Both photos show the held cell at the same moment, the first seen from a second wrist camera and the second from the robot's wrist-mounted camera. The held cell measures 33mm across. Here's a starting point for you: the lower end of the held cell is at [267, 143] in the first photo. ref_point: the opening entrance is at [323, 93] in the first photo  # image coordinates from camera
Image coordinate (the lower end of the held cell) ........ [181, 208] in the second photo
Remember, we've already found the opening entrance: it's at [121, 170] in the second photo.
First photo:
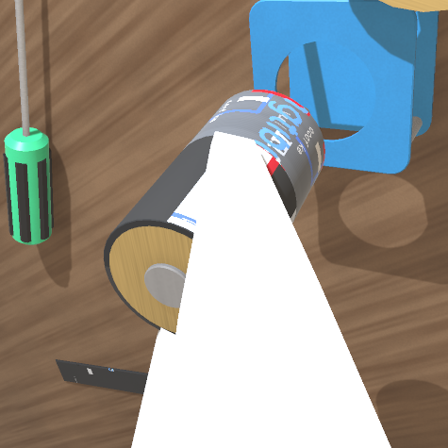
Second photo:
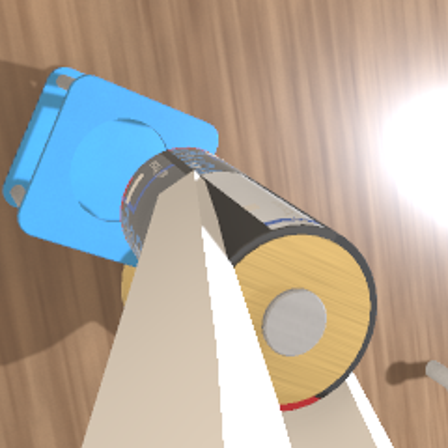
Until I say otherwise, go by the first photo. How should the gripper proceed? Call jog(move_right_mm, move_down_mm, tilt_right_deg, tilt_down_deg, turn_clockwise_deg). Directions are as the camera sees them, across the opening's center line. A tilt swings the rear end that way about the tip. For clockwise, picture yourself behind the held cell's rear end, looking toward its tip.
jog(0.9, 1.3, -4, -5, 0)
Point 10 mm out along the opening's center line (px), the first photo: [313, 104]
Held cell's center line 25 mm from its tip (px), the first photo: [234, 192]
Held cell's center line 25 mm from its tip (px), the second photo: [215, 243]
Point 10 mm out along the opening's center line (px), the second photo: [131, 178]
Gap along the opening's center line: 44.6 mm
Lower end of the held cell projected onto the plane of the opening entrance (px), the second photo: [126, 170]
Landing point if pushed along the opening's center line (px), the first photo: [321, 89]
